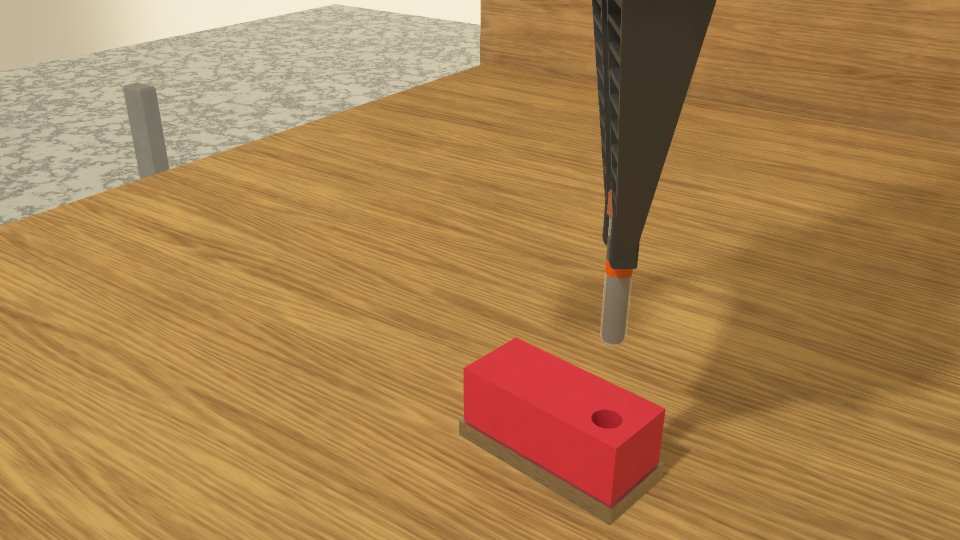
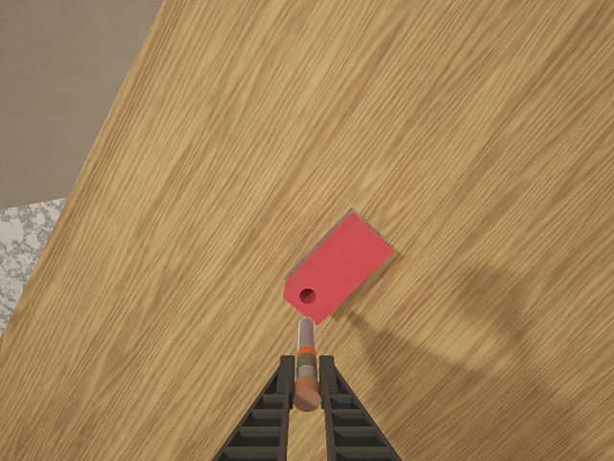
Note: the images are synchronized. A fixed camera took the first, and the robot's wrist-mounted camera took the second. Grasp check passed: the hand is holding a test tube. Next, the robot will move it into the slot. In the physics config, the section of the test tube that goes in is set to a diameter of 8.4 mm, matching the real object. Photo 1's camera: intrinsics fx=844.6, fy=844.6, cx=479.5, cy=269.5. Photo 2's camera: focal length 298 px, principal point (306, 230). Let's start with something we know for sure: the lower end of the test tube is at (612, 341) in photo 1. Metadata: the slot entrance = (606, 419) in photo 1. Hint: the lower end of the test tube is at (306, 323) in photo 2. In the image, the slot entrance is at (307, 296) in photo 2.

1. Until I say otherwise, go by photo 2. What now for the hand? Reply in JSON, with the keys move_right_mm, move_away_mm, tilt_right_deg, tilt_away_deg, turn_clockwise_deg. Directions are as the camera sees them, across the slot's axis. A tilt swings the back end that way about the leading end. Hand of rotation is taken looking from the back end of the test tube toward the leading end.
{"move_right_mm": 0.6, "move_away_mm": 0.5, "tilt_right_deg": 0, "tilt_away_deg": 0, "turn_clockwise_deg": 0}
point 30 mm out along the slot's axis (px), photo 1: (613, 343)
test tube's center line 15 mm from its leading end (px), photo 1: (616, 300)
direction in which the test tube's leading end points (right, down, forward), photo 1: [-0.01, 0.89, 0.45]
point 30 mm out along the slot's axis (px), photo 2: (307, 322)
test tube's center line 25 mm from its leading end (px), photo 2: (306, 353)
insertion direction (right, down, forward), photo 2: [0.00, -0.25, 0.97]
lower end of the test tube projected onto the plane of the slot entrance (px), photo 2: (306, 295)
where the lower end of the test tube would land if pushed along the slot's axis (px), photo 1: (605, 420)
